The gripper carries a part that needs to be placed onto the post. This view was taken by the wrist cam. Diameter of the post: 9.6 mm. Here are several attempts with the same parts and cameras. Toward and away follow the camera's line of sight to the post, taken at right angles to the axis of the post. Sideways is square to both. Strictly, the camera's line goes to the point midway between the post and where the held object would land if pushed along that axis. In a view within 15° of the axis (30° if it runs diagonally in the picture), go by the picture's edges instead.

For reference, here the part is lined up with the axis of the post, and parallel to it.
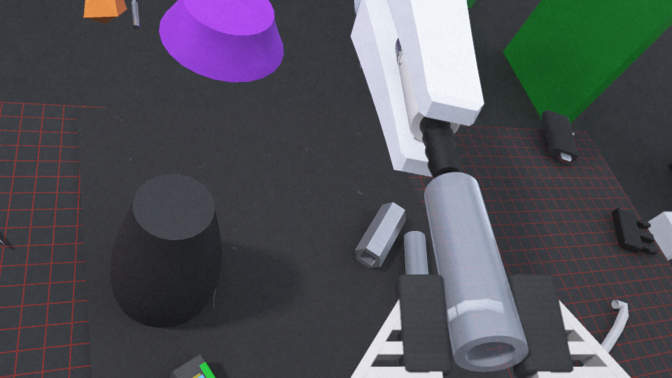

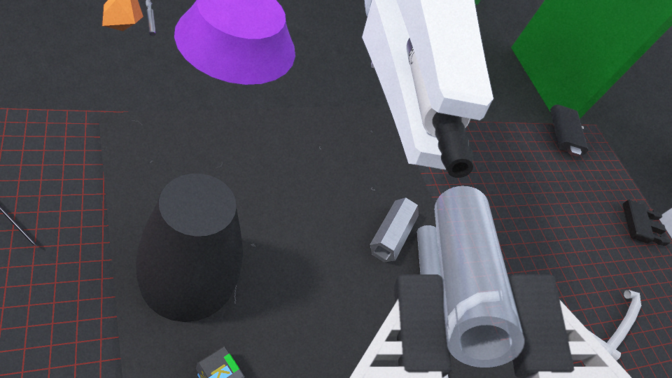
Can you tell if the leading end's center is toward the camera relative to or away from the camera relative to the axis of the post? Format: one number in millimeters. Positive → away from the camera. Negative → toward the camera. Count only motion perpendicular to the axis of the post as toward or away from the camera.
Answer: +1

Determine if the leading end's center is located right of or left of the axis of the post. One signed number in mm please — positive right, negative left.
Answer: -2

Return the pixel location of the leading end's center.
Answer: (461, 207)

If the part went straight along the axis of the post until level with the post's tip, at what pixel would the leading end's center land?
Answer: (452, 173)

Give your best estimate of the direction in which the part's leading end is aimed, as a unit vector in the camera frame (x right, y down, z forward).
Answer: [0.11, -0.53, 0.84]

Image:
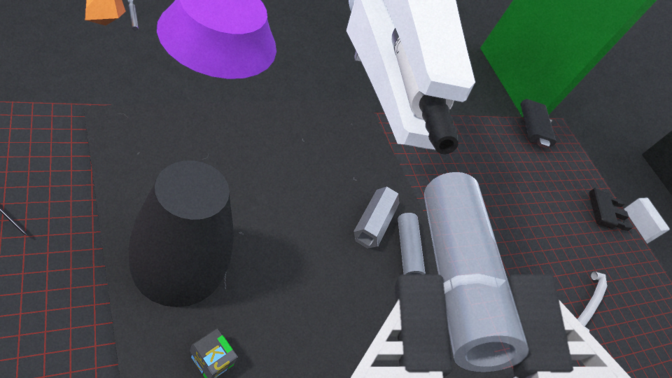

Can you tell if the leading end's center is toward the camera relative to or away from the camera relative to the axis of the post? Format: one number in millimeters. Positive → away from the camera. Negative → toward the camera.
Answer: -9

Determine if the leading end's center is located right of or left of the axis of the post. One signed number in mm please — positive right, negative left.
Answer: -3

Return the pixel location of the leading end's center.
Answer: (451, 191)

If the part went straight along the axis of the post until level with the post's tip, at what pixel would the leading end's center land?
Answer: (430, 126)

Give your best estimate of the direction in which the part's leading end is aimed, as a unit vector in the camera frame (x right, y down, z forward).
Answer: [0.00, -0.69, 0.73]

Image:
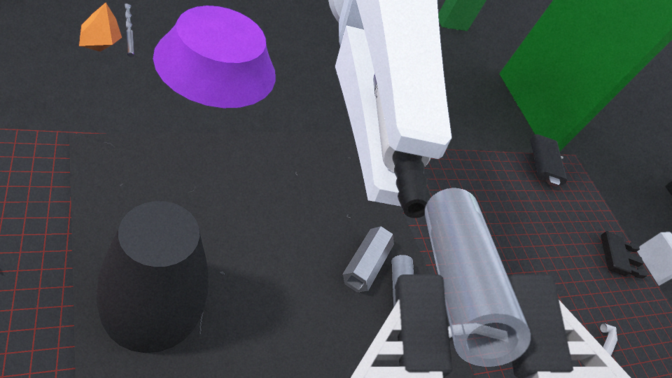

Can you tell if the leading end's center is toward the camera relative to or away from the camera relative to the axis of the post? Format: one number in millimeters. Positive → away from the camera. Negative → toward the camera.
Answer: -1

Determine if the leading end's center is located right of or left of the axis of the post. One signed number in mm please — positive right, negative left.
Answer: +9

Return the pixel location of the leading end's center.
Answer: (451, 210)

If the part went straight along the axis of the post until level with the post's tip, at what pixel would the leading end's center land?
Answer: (448, 200)

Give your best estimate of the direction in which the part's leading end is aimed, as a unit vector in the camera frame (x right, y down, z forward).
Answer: [0.03, -0.51, 0.86]

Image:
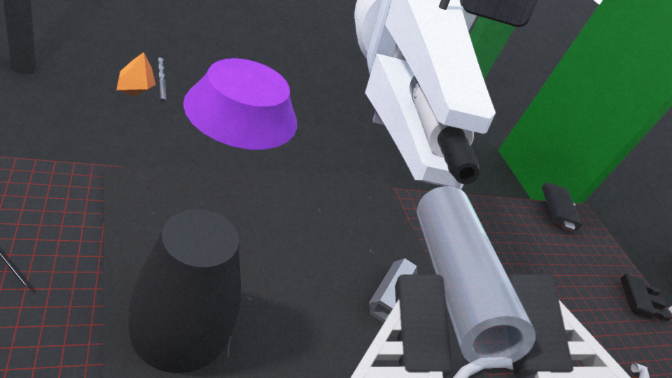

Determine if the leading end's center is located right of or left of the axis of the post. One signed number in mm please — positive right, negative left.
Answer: -10

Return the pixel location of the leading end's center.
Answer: (442, 208)

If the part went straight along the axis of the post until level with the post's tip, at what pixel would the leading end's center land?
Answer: (432, 176)

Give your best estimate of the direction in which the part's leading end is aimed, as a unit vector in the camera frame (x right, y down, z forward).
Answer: [-0.05, -0.53, 0.85]

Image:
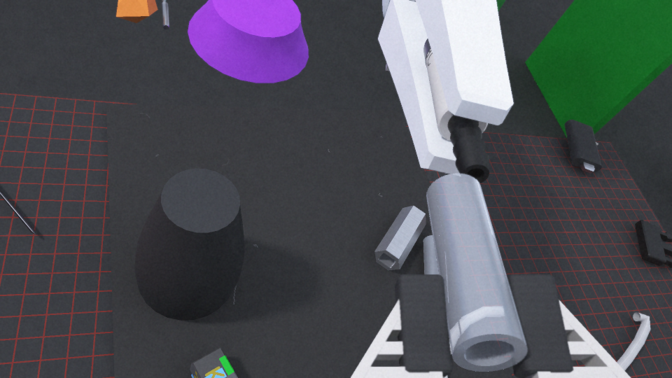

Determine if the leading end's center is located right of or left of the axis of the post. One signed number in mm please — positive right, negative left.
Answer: -7

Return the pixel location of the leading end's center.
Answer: (453, 193)

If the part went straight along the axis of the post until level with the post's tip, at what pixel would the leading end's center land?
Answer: (450, 174)

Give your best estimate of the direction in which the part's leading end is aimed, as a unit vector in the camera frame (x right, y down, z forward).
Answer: [0.02, -0.67, 0.74]

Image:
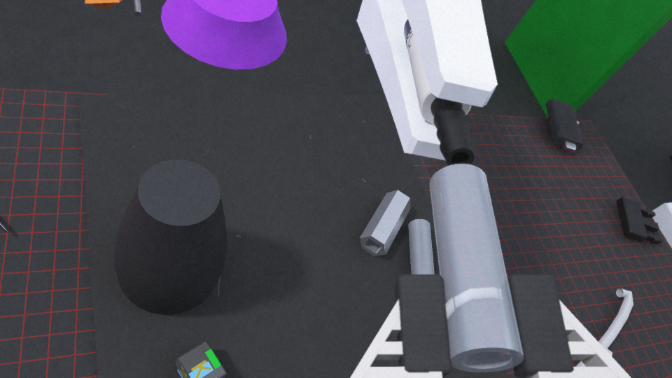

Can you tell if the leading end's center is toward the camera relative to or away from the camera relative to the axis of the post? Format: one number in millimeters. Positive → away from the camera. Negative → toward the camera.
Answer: 0

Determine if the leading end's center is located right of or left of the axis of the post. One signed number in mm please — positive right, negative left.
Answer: -2

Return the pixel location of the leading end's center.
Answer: (457, 181)

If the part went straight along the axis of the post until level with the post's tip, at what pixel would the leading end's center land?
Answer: (452, 160)

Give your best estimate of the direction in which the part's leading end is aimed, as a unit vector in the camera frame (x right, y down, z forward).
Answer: [0.03, -0.79, 0.62]
